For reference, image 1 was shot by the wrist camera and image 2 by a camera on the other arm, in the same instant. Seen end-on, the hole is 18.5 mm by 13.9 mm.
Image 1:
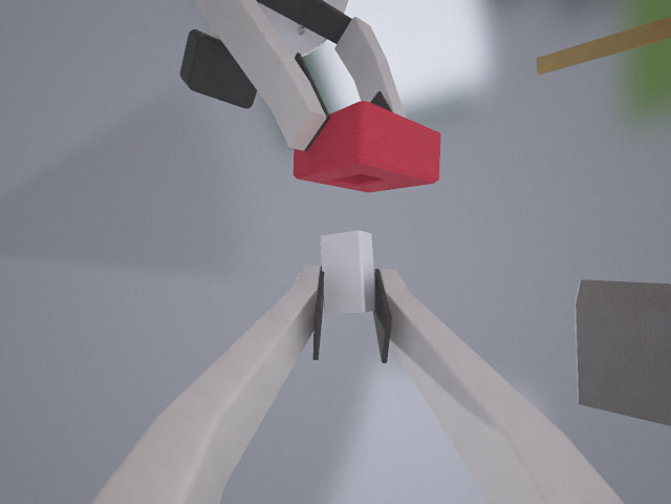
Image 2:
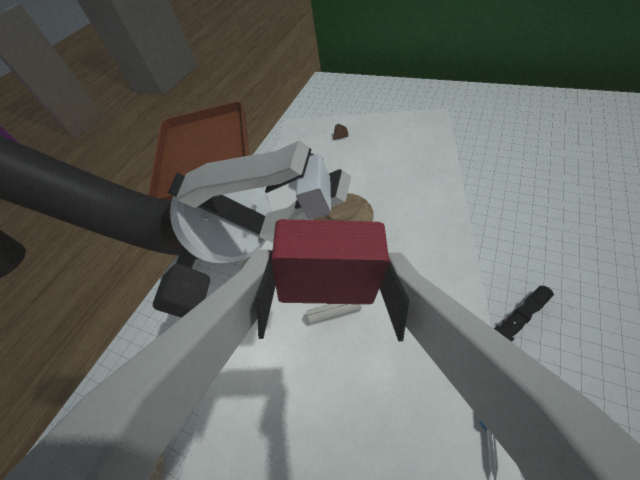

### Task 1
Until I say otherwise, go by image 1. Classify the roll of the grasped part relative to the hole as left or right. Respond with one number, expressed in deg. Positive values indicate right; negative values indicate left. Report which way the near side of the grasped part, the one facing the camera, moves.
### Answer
22
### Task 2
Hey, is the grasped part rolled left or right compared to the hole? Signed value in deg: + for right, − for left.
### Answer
22
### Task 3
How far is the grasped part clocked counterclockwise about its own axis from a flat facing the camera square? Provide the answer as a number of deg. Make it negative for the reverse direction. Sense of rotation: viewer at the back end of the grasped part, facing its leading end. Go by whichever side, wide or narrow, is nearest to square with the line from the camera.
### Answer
26
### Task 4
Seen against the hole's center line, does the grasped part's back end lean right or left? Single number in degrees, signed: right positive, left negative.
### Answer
6
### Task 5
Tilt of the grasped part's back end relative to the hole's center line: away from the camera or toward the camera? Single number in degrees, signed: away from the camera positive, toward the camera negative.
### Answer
-6
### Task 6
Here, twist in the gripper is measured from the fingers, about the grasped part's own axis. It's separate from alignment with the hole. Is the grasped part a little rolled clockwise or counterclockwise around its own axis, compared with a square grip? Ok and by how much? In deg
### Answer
counterclockwise, 29 degrees
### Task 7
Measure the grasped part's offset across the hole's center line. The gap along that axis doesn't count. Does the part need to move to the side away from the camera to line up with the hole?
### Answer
Yes
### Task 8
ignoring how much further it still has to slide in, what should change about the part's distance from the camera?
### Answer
make it farther
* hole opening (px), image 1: (357,180)
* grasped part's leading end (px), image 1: (345,235)
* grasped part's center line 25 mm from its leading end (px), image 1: (350,299)
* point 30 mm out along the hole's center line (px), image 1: (354,255)
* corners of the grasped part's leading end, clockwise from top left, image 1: (318,236), (359,230), (372,234), (334,239)
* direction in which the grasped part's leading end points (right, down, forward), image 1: [-0.06, -0.99, 0.11]
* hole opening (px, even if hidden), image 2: (322,243)
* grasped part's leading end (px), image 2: (313,204)
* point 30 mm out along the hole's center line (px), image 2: (322,193)
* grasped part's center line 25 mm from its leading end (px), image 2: (314,174)
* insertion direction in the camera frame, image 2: [-0.01, 0.82, -0.57]
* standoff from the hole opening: 22.0 mm
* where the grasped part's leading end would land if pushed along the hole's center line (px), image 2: (312,242)
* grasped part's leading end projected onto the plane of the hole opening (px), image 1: (348,179)
